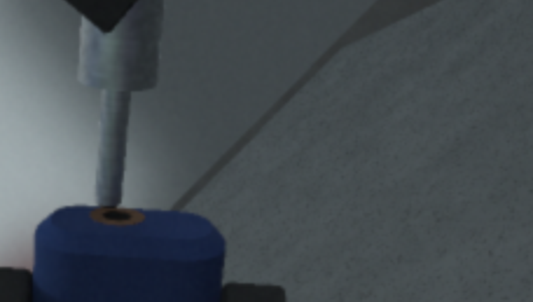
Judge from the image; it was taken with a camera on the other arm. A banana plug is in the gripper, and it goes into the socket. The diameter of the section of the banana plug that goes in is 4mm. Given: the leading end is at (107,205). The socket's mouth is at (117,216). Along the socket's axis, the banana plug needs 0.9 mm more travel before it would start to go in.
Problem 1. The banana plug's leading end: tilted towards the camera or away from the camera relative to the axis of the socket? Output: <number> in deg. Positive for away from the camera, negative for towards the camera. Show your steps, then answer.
If it were straight, the banana plug would be seen about 72° from end-on
It's seen about 71° from end-on
Its rear end leans 72 - 71 = 1° towards the camera, so its leading end points away from the camera
=> 1
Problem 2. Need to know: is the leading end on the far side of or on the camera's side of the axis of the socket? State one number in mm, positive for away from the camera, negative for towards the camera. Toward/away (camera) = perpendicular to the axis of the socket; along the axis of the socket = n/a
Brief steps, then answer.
Leading end at (107,205), socket at (117,216)
Gap along the axis ≈ 0.9 mm
Pushed straight in, it lands at (107,211)
Its miss has a component of 4.0 px away from the camera
Scale that way ≈ 2.26 px/mm
Offset = 4.0 / 2.26 = 1.8 mm
=> 1.8
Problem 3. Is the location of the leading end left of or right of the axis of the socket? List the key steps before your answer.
Leading end at (107,205), socket at (117,216)
Gap along the axis ≈ 0.9 mm
Pushed straight in, it lands at (107,211)
Its miss has a component of 10.1 px left
Scale that way ≈ 6.95 px/mm
Offset = 10.1 / 6.95 = 1.5 mm
=> Left
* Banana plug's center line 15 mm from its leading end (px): (115,103)
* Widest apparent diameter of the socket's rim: 30 px
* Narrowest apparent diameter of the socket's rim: 10 px
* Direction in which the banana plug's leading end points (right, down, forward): [-0.05, 0.91, 0.42]
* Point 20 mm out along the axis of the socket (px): (126,76)
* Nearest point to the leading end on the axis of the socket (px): (117,209)
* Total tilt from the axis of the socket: 1 degree
